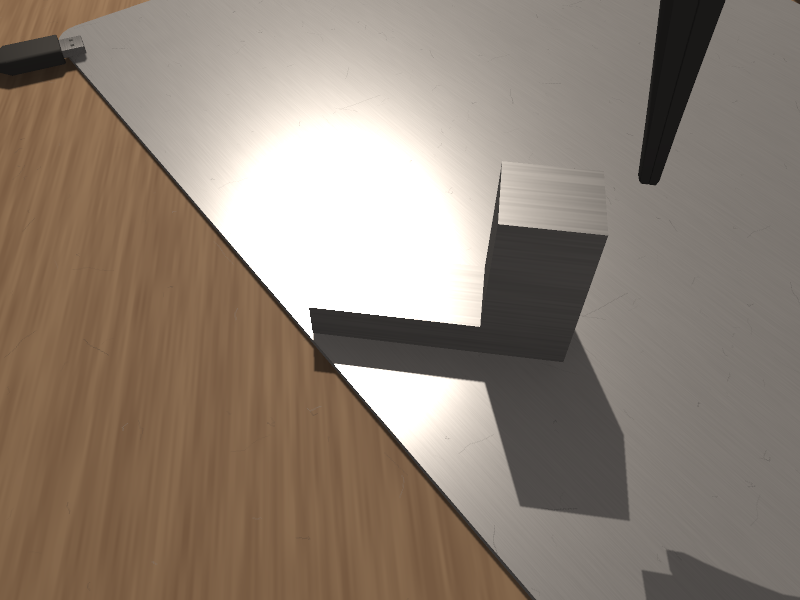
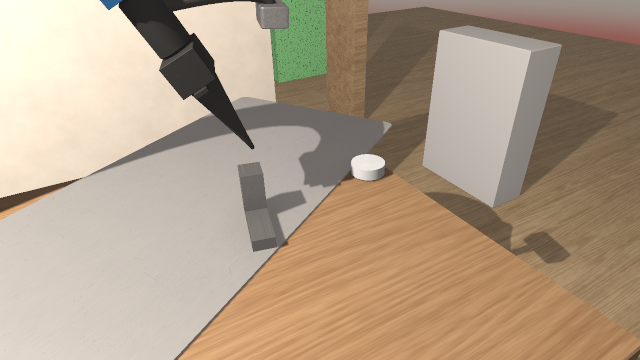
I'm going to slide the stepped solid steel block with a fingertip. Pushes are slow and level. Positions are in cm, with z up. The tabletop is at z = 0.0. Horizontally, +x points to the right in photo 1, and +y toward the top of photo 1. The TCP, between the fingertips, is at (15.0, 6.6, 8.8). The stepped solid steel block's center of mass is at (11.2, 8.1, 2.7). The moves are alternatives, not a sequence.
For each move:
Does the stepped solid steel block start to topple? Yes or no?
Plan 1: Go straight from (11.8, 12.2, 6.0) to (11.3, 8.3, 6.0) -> Yes
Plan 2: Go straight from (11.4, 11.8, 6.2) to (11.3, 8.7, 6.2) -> Yes
